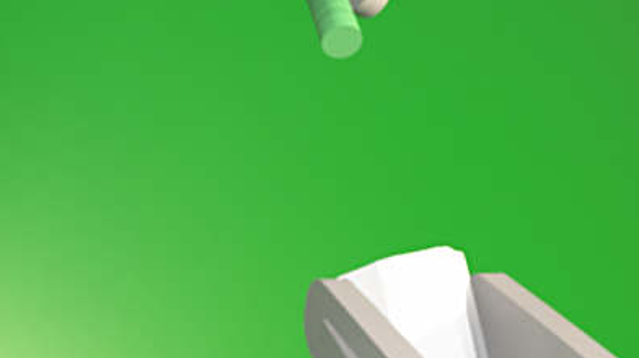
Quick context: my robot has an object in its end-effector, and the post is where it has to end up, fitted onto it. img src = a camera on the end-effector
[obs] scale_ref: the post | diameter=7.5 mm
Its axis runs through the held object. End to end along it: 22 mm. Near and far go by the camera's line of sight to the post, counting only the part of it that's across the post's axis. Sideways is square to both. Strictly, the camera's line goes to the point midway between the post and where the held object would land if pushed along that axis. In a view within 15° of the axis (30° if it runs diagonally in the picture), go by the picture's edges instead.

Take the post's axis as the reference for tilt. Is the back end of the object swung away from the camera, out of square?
Yes
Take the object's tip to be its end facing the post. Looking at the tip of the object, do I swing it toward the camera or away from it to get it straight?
Away
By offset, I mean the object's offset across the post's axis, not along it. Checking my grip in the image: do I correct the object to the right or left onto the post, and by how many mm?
Right, 2.7 mm
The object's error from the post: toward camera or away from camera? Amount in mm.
Away from camera, 2.0 mm.
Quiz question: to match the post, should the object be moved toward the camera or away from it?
Toward it
